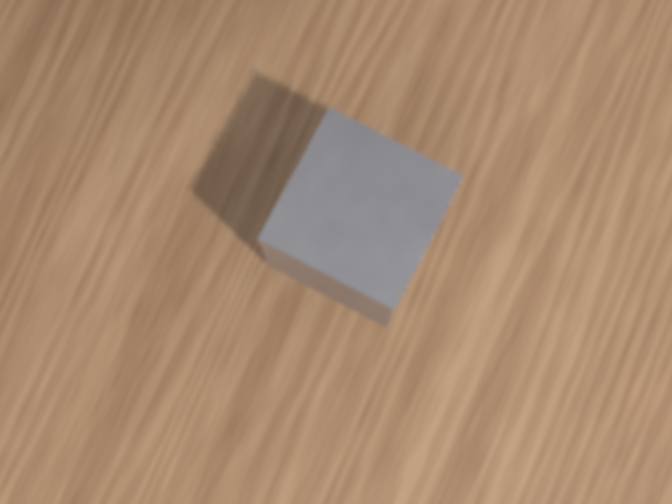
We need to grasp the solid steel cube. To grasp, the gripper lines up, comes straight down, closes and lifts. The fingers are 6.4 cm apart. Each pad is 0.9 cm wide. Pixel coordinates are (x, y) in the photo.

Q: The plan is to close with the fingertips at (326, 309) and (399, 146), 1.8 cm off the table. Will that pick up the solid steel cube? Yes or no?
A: Yes
